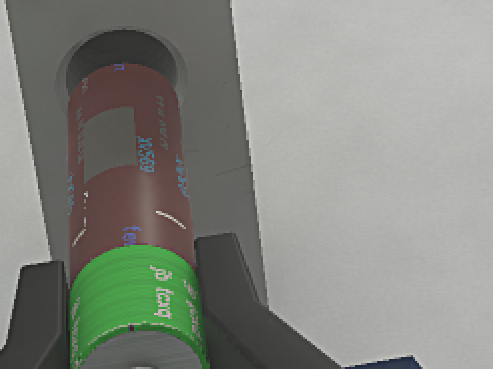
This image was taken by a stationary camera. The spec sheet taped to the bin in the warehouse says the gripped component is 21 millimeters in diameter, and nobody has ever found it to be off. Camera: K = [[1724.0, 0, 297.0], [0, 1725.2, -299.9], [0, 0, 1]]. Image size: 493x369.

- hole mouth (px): (122, 83)
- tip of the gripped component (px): (123, 110)
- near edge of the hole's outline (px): (119, 35)
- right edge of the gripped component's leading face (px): (179, 105)
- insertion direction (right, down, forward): [-0.13, -0.36, 0.92]
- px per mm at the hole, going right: 5.2
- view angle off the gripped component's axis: 35 deg
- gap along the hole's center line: 8.8 mm
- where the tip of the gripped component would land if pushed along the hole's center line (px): (121, 83)
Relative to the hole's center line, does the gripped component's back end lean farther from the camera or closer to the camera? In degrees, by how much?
0 deg
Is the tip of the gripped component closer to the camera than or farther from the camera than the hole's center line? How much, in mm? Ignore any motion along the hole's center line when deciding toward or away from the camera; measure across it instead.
0.0 mm
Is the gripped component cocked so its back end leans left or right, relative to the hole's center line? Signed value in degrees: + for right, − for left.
0
